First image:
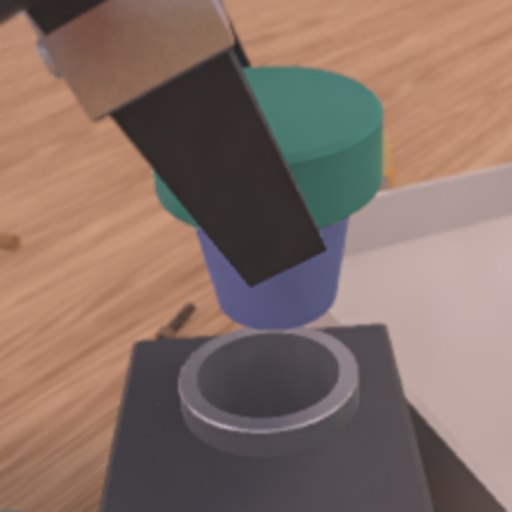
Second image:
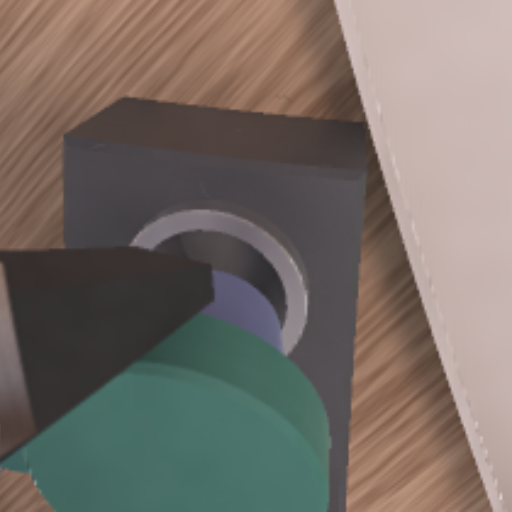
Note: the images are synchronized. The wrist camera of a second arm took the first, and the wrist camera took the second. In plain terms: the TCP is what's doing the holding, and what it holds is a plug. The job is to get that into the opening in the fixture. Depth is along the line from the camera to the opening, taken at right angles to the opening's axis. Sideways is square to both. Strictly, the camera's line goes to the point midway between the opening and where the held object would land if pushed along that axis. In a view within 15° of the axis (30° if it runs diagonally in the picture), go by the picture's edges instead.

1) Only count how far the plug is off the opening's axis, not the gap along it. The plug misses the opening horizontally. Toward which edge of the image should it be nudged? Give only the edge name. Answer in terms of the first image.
left

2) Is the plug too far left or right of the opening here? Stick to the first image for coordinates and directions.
right

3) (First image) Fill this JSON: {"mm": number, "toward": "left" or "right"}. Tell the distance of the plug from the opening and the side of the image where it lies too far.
{"mm": 3.1, "toward": "right"}

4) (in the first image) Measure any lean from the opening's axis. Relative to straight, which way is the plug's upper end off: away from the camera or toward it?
Its upper end is off toward the camera.

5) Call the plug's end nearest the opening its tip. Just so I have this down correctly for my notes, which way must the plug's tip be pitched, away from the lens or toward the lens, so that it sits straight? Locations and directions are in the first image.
Toward

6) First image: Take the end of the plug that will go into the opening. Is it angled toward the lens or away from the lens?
Away from the lens

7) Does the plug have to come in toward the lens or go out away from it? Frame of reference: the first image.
in

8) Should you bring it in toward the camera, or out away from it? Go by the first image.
In toward the camera

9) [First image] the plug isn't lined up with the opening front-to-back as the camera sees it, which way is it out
back, away from the camera
